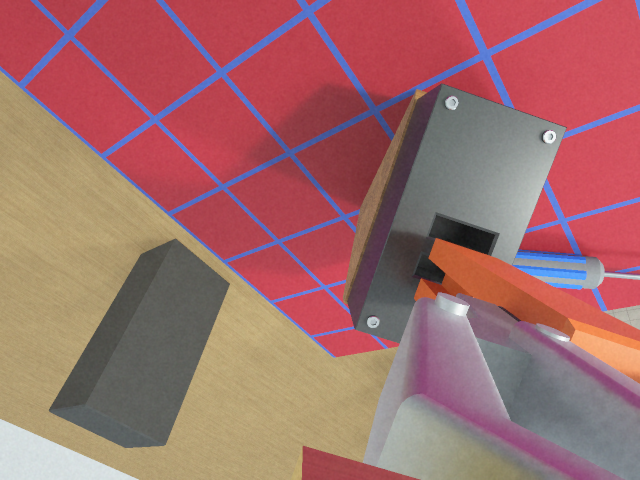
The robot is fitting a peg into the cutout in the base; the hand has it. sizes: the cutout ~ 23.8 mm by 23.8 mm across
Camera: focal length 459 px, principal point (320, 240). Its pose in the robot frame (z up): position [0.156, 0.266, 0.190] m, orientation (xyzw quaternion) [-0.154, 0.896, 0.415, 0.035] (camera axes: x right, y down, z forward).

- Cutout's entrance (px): (455, 255)
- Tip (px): (454, 277)
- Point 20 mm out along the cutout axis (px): (474, 266)
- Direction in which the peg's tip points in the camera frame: [0.03, -0.14, 0.99]
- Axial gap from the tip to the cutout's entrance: 0.7 cm
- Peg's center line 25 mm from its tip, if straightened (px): (479, 296)
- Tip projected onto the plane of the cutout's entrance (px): (448, 273)
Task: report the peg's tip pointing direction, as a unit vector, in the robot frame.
[-0.05, 0.65, -0.75]
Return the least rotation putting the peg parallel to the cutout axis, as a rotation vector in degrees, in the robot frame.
[0, -2, -2]
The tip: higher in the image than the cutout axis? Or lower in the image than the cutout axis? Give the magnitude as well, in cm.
Lower, 0.7 cm
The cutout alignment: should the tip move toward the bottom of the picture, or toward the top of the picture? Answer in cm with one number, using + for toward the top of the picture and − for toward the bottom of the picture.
0.7
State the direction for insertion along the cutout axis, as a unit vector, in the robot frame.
[0.00, 0.66, -0.75]
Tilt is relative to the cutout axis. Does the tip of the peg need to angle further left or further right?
Further left
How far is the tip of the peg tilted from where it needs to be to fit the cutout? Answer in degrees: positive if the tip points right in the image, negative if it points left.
+3°
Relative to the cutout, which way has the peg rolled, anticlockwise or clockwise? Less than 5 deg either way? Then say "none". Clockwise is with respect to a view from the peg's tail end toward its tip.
none
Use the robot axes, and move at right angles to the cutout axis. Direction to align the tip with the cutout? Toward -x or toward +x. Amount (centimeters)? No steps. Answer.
0.0 cm
